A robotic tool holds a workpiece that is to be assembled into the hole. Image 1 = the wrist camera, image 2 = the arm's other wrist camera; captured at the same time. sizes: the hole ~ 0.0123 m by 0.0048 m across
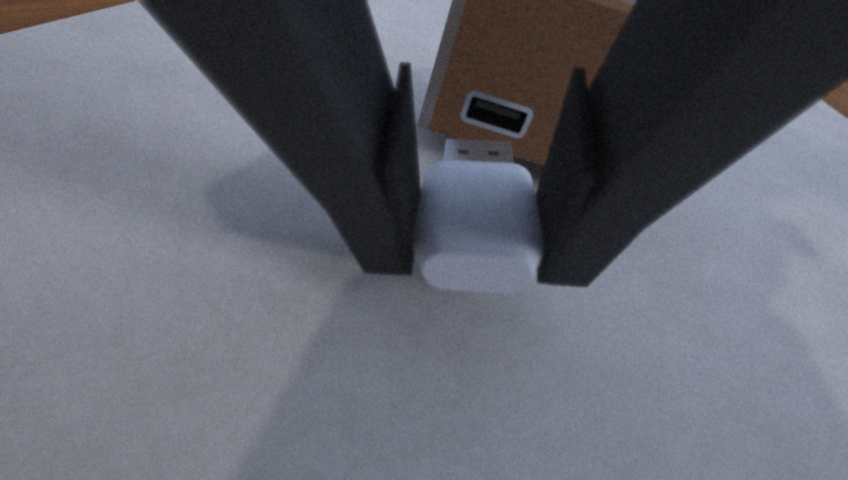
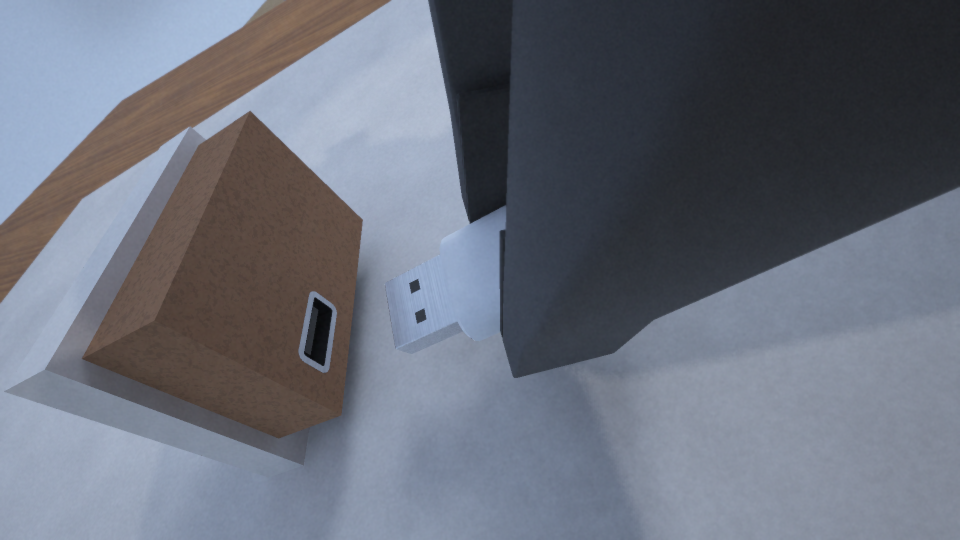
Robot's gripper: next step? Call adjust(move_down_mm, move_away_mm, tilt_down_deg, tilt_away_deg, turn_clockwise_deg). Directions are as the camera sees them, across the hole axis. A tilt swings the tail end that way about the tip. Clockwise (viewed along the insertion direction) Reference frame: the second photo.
adjust(-3.4, 1.0, 2, 1, 15)
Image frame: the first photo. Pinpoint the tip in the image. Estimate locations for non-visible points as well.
x=477, y=150
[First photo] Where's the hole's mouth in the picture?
x=496, y=115
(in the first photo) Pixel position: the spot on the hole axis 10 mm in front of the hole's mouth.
x=496, y=135
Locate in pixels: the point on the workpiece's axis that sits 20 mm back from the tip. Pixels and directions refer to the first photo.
x=477, y=205
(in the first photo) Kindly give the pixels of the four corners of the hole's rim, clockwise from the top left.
x=472, y=95, x=528, y=113, x=519, y=133, x=465, y=116
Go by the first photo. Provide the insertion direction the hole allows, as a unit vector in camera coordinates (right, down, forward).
[0.12, -0.60, 0.79]
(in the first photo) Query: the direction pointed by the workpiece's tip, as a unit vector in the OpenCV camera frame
[0.09, -0.57, 0.81]
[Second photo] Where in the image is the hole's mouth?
x=319, y=330
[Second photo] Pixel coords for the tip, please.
x=397, y=318
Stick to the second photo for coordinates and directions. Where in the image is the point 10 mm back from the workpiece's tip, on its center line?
x=448, y=293
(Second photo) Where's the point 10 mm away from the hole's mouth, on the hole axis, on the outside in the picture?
x=364, y=310
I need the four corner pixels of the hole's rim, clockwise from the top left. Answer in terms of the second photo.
x=314, y=296, x=332, y=309, x=324, y=367, x=303, y=354
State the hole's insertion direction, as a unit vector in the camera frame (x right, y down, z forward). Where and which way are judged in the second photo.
[-0.87, 0.38, 0.30]
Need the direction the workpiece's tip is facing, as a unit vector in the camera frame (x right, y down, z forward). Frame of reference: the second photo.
[-0.85, 0.42, 0.32]
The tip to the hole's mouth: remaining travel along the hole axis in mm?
16 mm
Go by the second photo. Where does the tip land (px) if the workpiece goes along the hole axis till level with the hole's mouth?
x=323, y=350
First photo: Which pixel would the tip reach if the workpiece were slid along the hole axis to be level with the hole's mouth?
x=479, y=117
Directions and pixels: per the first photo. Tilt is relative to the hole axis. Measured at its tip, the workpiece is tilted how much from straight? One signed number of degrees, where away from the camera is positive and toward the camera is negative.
+1.9°
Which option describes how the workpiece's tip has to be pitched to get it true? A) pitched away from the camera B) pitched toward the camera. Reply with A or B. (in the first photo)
B
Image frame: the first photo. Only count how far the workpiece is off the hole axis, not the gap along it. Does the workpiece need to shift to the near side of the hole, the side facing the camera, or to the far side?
near
